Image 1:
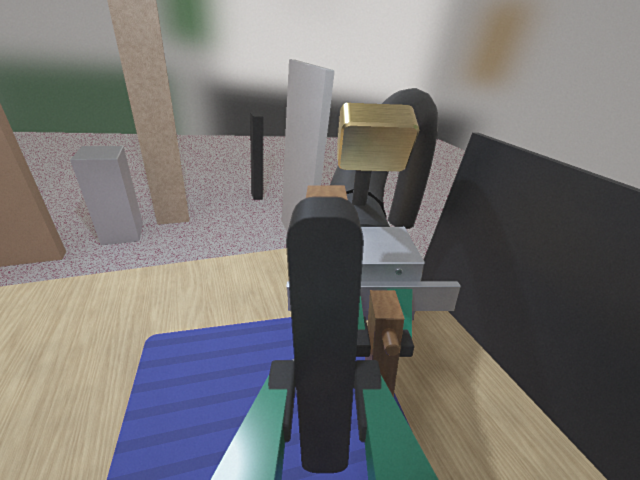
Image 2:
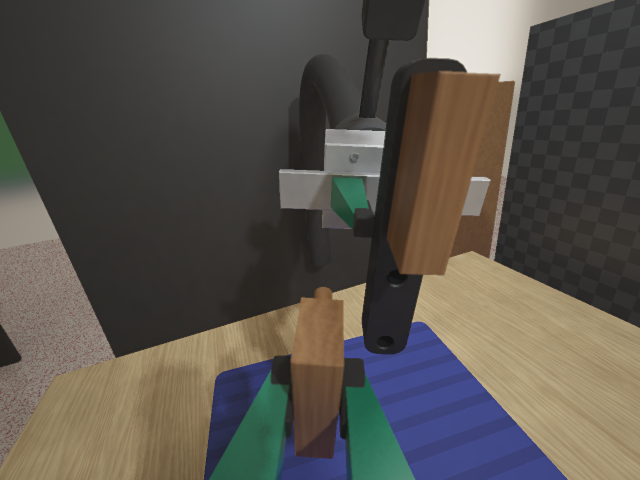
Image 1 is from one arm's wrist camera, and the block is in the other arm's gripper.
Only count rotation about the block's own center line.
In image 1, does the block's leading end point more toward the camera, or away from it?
Toward
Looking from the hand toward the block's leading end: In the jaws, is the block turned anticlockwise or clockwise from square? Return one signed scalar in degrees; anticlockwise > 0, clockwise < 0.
0
